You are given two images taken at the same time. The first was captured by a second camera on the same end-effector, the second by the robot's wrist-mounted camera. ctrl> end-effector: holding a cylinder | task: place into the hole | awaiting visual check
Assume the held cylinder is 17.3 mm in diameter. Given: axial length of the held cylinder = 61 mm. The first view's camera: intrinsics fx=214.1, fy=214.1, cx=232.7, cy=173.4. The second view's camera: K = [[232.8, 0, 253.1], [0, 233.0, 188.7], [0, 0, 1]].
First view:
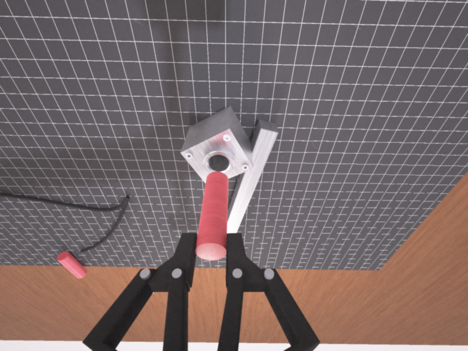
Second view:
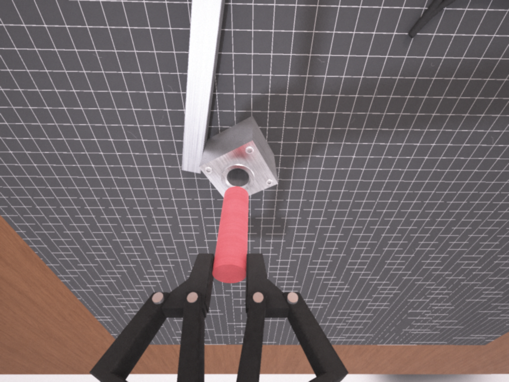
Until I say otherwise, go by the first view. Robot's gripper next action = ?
It's lined up and straight, so guide it straight in.
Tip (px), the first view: (217, 180)
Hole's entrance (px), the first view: (218, 164)
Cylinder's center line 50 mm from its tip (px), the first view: (212, 234)
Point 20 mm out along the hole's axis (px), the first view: (217, 179)
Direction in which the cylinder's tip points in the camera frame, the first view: [0.00, -0.62, 0.78]
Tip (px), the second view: (236, 195)
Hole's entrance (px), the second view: (237, 178)
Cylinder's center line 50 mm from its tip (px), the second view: (231, 255)
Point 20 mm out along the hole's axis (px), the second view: (236, 195)
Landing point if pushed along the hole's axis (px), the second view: (237, 178)
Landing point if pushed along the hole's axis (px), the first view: (218, 164)
